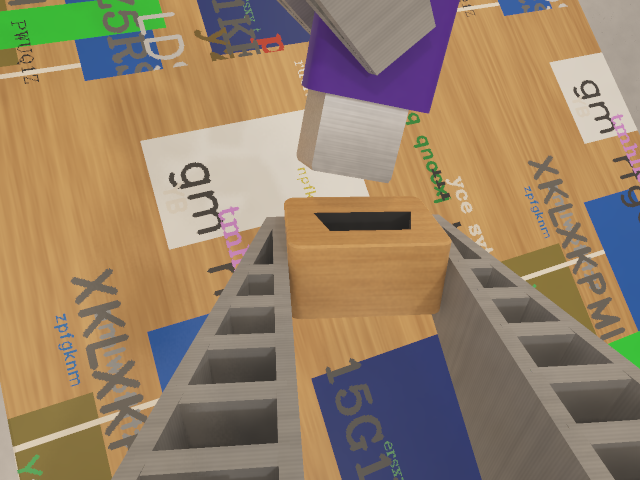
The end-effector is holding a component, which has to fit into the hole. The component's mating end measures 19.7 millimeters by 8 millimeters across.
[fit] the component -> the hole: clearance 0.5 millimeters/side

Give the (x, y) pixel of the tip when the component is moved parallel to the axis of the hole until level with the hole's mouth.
(344, 220)
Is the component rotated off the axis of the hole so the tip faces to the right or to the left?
Left
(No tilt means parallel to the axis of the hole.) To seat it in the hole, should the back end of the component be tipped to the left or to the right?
left
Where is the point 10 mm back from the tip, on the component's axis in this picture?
(358, 120)
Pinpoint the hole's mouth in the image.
(366, 220)
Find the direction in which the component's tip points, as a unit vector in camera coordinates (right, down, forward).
[-0.20, 0.92, 0.33]
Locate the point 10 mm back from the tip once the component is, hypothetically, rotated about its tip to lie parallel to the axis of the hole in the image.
(350, 120)
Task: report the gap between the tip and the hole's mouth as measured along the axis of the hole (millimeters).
10.2
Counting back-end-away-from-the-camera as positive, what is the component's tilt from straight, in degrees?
8 degrees
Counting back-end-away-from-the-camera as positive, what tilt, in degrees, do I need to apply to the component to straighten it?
-8 degrees
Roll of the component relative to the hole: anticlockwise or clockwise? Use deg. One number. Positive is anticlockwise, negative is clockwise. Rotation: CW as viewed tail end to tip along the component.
1
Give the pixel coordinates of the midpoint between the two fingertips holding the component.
(379, 45)
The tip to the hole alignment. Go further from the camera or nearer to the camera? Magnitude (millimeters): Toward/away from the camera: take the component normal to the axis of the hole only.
0.5 mm further
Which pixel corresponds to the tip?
(347, 172)
